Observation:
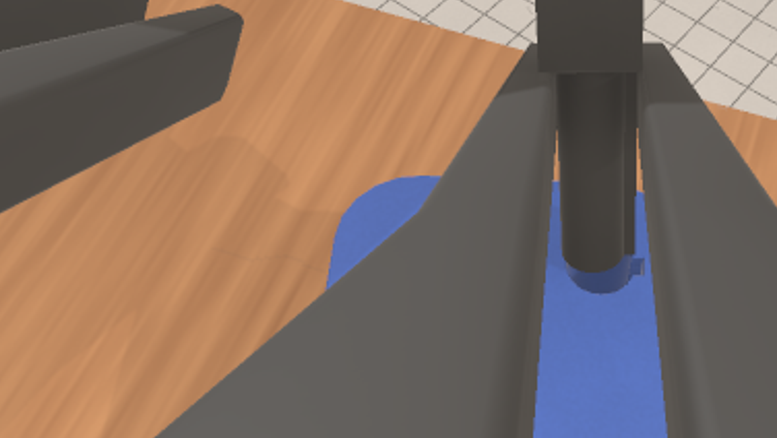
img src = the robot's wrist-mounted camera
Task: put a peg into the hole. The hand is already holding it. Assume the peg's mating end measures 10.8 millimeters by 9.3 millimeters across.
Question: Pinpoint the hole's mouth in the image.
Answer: (600, 264)
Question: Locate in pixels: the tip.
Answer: (593, 249)
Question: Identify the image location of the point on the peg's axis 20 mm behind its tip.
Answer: (591, 147)
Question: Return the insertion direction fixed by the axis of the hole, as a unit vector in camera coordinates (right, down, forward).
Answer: [-0.08, 0.67, 0.73]
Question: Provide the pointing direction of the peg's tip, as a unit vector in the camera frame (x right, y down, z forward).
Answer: [0.00, 0.80, 0.60]
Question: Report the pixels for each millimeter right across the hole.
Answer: 6.8
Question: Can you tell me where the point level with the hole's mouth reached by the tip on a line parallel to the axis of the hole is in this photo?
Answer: (592, 253)
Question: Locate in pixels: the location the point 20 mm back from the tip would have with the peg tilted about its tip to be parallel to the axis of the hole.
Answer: (603, 167)
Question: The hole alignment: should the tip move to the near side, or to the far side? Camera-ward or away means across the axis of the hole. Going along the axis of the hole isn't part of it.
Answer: near side
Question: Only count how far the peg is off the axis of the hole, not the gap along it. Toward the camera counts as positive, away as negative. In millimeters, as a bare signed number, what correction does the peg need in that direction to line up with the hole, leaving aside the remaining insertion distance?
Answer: 1.7
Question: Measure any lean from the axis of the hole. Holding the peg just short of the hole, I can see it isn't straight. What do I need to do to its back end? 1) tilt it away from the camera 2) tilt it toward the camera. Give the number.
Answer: 2
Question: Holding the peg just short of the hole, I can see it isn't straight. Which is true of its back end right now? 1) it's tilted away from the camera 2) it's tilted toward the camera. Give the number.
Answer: 1
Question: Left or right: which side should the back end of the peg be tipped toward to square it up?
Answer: Right
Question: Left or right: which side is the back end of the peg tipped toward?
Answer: Left
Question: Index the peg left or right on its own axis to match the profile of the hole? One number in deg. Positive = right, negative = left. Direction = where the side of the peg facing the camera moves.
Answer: 0
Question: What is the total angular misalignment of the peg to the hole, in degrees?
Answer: 11°
